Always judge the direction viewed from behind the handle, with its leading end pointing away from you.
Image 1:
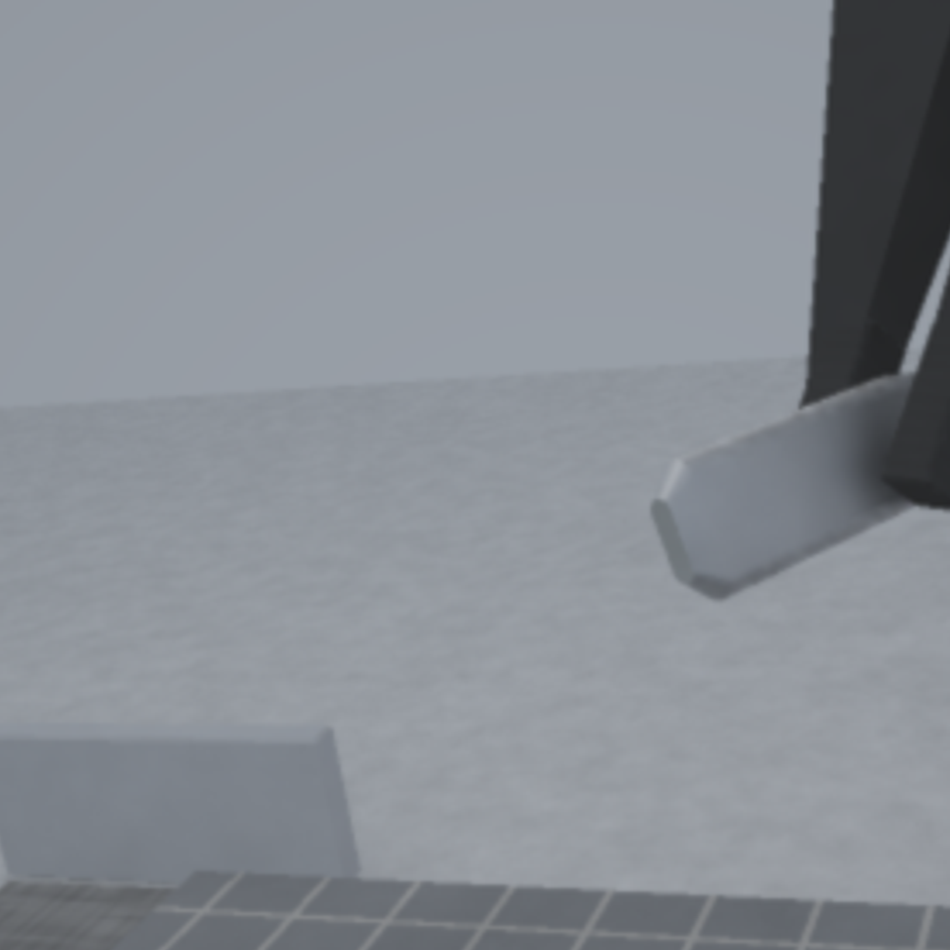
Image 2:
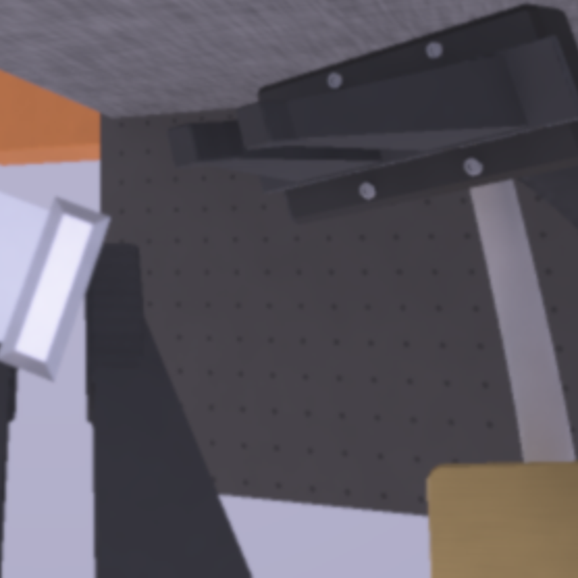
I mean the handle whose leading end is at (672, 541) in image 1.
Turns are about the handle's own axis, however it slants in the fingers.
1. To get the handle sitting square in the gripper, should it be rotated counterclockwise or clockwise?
counterclockwise
